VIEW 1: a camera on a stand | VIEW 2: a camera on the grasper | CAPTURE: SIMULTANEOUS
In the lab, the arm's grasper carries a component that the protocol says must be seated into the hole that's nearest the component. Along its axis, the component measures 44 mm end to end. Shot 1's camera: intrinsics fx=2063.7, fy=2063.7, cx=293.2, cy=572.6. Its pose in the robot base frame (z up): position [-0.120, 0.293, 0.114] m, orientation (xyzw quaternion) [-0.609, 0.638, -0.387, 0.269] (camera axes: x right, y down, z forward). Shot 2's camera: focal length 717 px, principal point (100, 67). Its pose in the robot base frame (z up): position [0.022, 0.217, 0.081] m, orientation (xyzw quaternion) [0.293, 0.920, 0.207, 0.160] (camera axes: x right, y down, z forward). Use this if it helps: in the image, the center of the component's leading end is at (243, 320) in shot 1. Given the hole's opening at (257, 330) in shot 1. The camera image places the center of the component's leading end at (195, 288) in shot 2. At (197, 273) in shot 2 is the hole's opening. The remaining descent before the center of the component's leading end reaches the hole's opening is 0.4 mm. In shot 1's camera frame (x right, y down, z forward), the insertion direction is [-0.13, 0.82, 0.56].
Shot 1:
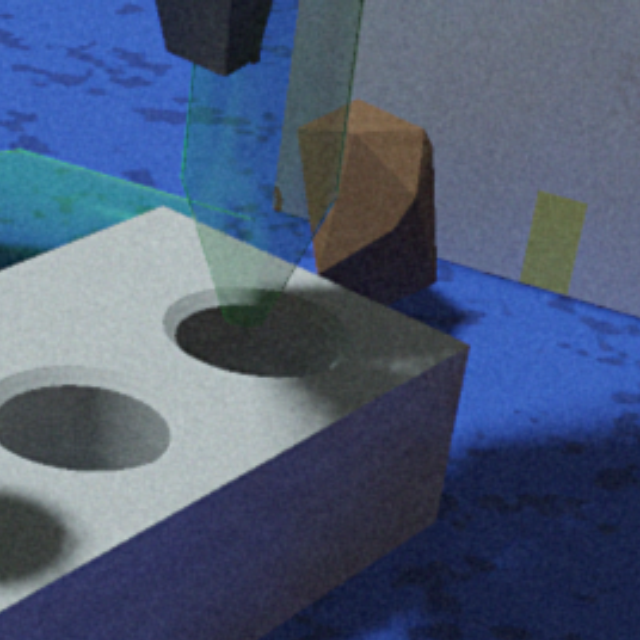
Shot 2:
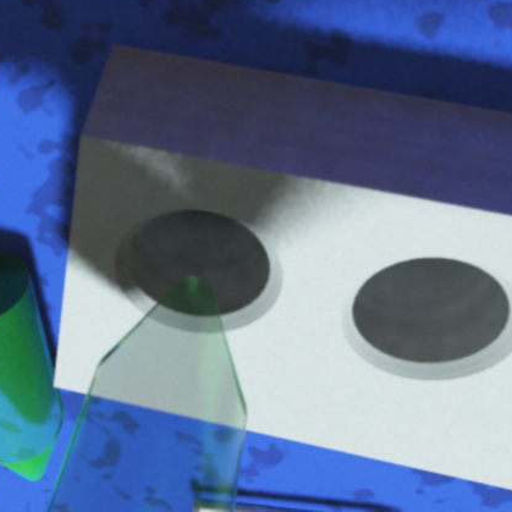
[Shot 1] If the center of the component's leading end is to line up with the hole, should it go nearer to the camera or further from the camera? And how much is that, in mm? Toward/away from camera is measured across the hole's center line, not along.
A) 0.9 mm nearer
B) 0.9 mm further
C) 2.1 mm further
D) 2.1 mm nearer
A
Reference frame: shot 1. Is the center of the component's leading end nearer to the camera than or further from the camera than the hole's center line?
Further
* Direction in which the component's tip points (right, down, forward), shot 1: [-0.12, 0.90, 0.43]
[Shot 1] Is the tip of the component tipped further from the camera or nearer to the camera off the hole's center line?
Nearer
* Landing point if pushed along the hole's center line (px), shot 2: (195, 285)
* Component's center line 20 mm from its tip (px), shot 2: (153, 460)
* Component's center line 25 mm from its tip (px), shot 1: (273, 65)
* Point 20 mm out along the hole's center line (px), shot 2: (183, 439)
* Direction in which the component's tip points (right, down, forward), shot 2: [0.29, -0.53, 0.80]
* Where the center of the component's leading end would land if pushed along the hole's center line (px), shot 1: (242, 324)
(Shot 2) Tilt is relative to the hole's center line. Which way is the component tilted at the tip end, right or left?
Right
